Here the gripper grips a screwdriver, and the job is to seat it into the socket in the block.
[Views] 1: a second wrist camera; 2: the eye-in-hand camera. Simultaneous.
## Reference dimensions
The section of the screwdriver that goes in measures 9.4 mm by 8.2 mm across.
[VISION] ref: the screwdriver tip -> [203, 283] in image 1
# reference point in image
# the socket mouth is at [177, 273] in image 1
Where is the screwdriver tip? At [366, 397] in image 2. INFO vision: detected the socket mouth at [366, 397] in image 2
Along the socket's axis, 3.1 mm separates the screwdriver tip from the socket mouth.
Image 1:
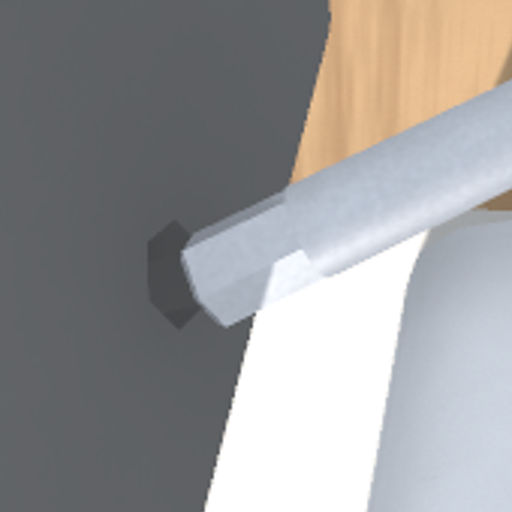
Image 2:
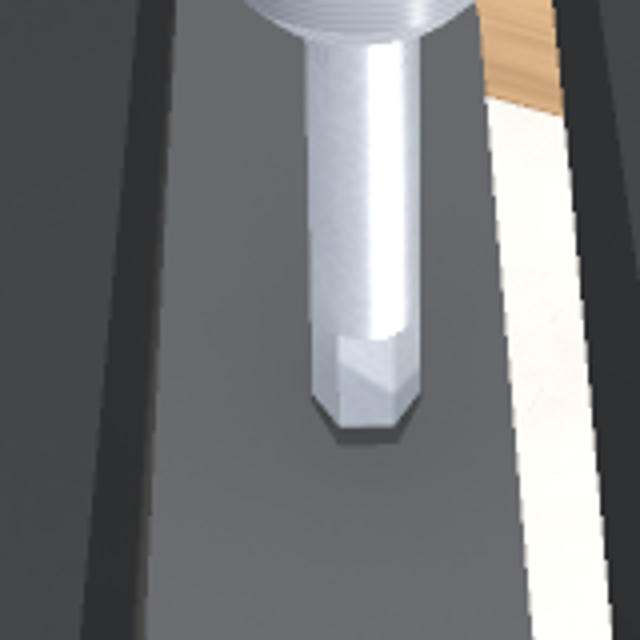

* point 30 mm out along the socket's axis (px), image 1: [487, 205]
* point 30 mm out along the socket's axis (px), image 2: [364, 195]
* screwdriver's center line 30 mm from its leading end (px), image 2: [362, 101]
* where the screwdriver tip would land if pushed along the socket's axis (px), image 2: [366, 416]
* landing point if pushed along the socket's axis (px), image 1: [171, 290]

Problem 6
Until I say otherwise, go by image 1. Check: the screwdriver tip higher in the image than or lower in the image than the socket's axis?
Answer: lower

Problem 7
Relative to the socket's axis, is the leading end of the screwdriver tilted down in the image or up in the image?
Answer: down

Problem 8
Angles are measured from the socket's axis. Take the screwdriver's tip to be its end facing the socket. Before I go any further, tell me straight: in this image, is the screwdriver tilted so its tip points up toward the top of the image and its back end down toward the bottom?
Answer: No

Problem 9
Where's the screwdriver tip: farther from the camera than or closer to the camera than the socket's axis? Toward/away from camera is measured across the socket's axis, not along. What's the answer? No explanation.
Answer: closer

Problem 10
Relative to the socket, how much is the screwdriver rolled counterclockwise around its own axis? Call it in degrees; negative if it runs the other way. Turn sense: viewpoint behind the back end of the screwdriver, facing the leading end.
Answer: 0

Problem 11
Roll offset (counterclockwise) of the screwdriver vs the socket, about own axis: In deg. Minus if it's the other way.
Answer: 0

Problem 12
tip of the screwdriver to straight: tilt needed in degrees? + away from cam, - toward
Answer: +13°

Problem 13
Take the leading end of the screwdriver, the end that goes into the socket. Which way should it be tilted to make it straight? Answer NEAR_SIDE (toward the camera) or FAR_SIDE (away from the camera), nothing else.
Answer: FAR_SIDE
